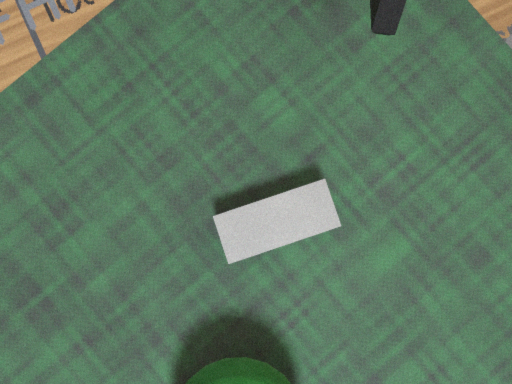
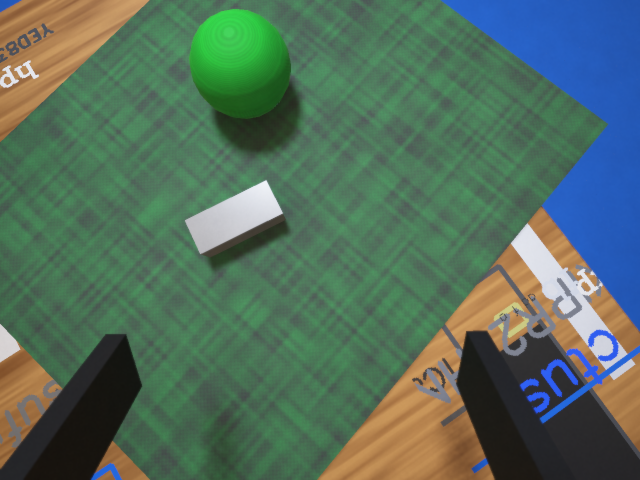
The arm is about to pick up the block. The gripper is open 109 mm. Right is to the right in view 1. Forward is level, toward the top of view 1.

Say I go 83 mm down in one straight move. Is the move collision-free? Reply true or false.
false
